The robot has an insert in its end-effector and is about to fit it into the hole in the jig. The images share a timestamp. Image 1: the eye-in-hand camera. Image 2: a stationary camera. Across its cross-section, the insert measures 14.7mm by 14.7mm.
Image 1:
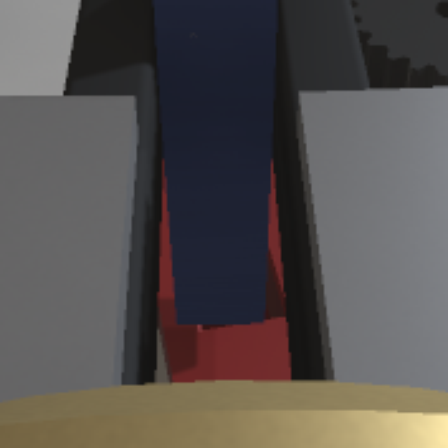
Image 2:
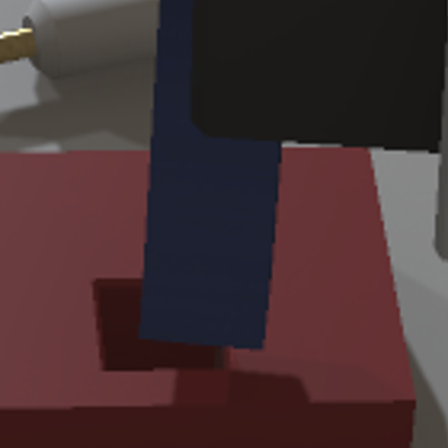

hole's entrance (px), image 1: (235, 288)
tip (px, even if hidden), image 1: (219, 291)
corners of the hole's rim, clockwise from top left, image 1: (187, 263), (266, 250), (285, 314), (201, 328)
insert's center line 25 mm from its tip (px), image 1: (218, 198)
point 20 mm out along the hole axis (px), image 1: (235, 218)
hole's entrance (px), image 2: (164, 323)
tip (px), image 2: (206, 306)
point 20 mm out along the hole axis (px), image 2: (172, 196)
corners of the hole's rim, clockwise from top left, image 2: (97, 282), (220, 280), (232, 365), (106, 367)
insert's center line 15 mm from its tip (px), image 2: (212, 210)
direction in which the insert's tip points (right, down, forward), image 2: [-0.03, 0.82, 0.58]
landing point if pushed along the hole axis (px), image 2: (203, 343)
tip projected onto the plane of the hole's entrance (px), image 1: (220, 310)

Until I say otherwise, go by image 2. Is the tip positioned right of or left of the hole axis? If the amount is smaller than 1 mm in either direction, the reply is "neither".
right

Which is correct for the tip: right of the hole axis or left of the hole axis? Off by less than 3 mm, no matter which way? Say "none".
right

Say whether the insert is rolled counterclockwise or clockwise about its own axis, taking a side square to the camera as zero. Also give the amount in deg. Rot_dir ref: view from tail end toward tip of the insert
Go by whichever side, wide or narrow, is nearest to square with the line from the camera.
2° clockwise

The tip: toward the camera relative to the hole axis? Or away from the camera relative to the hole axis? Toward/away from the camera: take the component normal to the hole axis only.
toward

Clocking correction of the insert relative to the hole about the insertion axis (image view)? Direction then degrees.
CCW 10 deg
